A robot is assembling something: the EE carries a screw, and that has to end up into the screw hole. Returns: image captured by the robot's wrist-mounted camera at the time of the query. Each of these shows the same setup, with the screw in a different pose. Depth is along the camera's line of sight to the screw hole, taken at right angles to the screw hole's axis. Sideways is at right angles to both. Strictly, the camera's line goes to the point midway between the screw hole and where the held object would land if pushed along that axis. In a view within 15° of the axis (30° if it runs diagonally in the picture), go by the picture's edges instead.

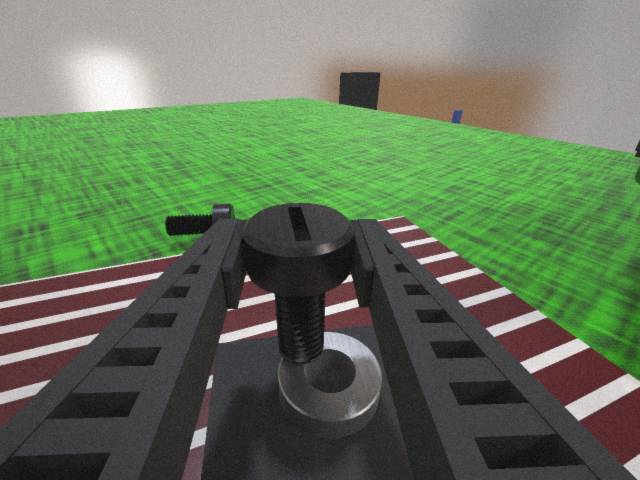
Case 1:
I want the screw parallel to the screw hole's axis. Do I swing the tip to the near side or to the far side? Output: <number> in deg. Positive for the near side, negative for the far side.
0

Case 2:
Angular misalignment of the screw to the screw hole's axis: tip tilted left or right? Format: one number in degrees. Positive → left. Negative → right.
-1

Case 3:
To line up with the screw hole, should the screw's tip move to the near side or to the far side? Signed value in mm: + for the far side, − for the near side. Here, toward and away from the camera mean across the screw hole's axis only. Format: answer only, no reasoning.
-5.4
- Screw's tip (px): (301, 346)
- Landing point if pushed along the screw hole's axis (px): (301, 351)
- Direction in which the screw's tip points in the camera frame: [-0.01, 0.87, 0.49]
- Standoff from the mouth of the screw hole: 1.7 mm

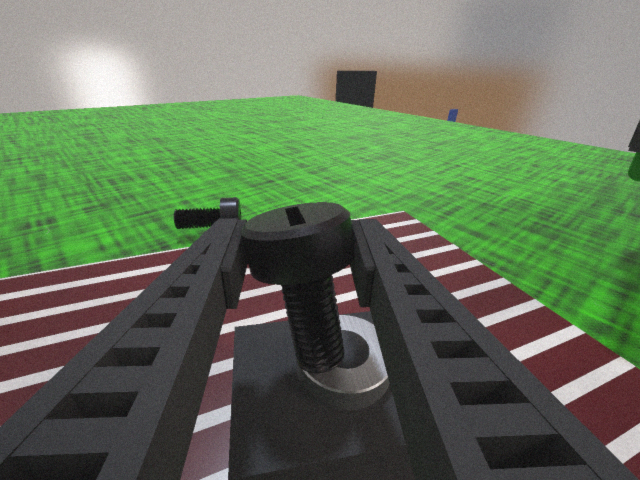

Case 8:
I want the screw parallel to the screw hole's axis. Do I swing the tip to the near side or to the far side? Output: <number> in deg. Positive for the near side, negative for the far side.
-10

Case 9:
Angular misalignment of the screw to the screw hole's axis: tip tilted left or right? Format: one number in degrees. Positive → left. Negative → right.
-12

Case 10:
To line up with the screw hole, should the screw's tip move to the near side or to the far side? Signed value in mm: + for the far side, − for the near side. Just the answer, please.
6.3
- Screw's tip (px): (321, 357)
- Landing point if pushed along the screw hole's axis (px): (320, 365)
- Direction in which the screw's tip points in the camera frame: [0.15, 0.93, 0.32]
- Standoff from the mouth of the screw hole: 3.2 mm

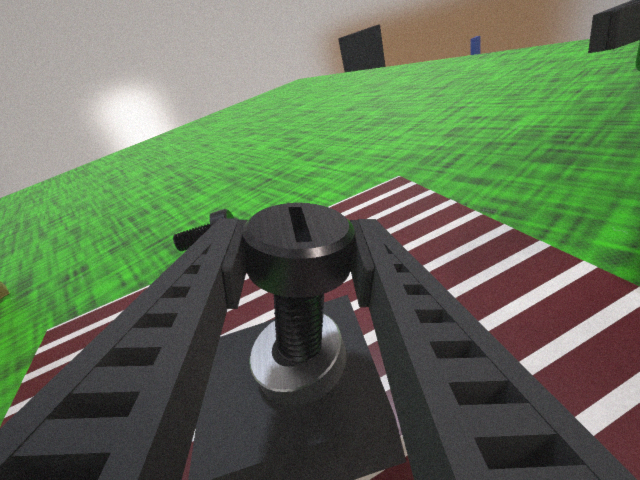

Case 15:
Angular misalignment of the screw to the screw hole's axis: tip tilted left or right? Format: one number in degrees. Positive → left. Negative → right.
17

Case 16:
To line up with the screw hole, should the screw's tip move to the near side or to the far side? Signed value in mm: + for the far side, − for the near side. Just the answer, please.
2.4
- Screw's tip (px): (299, 345)
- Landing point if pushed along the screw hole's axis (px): (300, 349)
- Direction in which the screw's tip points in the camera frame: [-0.03, 0.86, 0.50]
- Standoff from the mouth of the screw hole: 1.7 mm

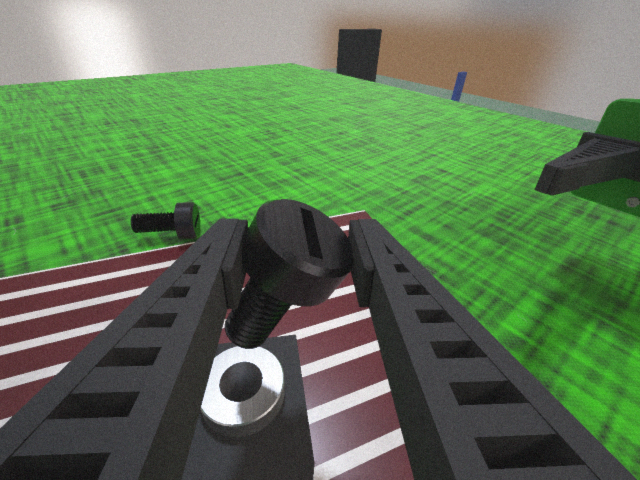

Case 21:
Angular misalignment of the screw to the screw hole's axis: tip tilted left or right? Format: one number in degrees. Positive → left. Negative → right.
26

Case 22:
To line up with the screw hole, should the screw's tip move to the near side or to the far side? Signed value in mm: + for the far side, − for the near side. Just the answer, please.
-0.2
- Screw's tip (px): (245, 329)
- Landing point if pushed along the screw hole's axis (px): (252, 376)
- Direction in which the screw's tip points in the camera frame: [-0.49, 0.71, 0.51]
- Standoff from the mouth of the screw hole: 22.3 mm

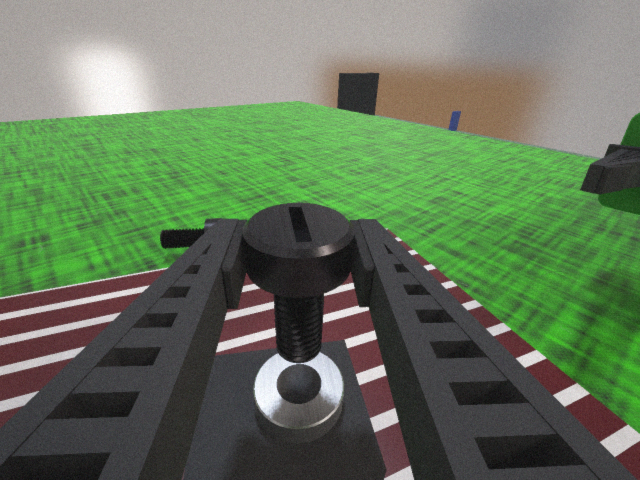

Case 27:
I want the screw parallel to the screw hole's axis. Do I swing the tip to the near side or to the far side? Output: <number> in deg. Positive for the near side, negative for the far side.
0

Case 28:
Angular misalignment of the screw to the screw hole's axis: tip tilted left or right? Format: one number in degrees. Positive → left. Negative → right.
0

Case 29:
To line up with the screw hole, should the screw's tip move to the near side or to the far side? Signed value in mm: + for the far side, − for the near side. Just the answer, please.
0.0
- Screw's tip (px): (299, 345)
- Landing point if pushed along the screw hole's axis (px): (299, 382)
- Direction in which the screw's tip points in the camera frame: [-0.03, 0.86, 0.50]
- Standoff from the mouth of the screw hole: 15.0 mm

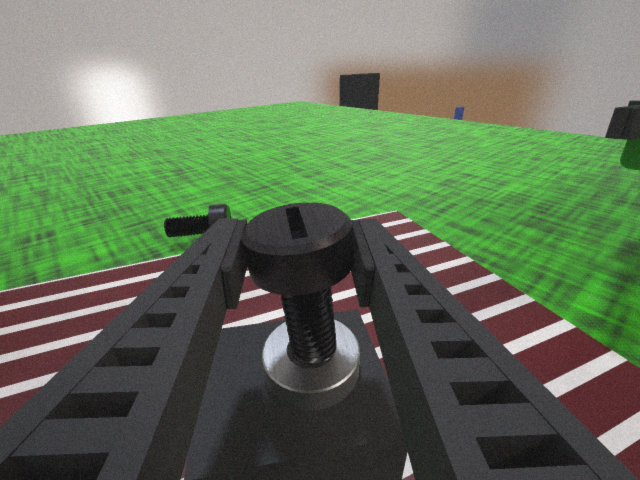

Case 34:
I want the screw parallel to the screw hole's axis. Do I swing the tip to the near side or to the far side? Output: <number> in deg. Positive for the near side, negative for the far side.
-1

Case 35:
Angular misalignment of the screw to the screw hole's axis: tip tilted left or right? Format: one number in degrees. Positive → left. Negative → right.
-4

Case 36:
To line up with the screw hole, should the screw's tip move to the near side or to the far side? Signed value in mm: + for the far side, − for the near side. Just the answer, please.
1.3
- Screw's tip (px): (314, 347)
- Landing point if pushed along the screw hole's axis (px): (314, 351)
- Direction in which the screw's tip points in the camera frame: [0.10, 0.88, 0.47]
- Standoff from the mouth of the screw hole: 1.5 mm

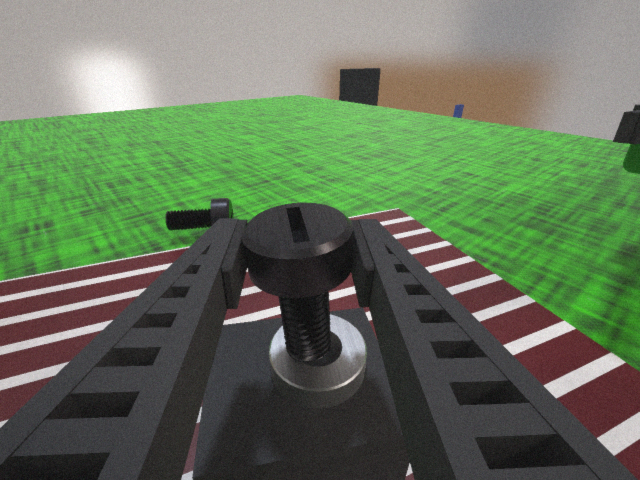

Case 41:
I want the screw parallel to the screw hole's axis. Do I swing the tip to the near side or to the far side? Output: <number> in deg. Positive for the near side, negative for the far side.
0

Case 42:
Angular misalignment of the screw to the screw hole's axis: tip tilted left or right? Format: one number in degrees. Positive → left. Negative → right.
-3

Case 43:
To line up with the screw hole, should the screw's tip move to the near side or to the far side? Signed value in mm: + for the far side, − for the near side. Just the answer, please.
0.3
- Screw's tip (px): (308, 345)
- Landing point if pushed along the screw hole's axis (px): (308, 347)
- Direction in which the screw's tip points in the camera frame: [0.05, 0.86, 0.51]
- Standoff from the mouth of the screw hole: 0.8 mm

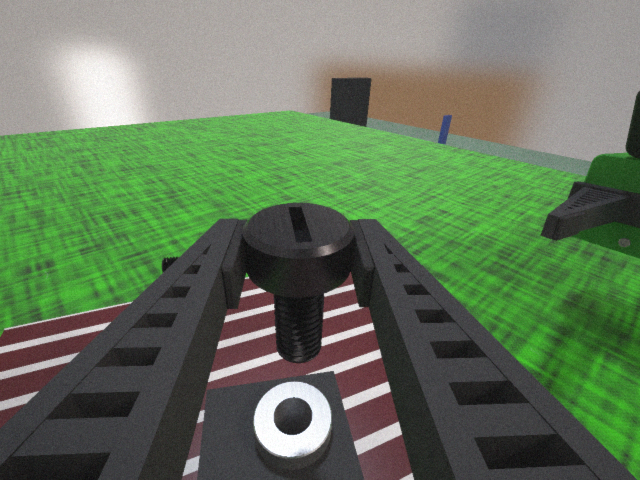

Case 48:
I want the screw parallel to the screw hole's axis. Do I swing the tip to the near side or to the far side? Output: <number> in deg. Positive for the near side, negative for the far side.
0

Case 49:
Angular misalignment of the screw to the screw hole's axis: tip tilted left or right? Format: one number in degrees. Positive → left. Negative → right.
0

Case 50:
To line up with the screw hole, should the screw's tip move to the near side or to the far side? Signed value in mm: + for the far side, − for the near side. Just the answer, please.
3.5
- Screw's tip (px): (299, 345)
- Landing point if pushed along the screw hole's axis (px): (298, 425)
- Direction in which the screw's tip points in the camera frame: [-0.03, 0.86, 0.50]
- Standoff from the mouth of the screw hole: 36.2 mm
